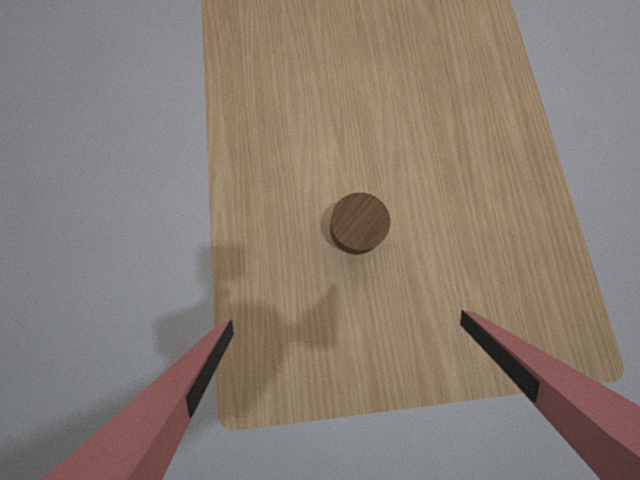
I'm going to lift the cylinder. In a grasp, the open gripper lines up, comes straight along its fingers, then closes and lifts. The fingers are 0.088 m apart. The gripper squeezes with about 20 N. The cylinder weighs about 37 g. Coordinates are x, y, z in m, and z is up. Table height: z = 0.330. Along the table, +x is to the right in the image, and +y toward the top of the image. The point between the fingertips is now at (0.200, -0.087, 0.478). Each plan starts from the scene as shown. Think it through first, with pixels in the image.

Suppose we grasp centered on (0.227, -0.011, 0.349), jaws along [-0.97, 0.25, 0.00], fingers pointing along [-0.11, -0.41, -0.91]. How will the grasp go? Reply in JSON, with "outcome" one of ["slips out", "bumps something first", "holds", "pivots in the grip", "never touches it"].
Open fingertips: (313, 208) and (409, 232)
Their height above the table: 0.019 m
Way in: clear.
The fingers overlap it by 0.014 m from their tips.
Width at the pads: 0.050 m
Once gripped, the pads press on it head-on.
Weight: about 37 g
Center of mass: (358, 224)
The pads can hold that.
Answer: {"outcome": "holds"}

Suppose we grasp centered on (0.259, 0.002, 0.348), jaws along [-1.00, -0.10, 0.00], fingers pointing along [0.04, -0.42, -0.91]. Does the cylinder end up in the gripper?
Open fingertips: (348, 211) and (443, 202)
Their height above the table: 0.018 m
Way in: a finger hits the cylinder at (348, 197).
Answer: No.
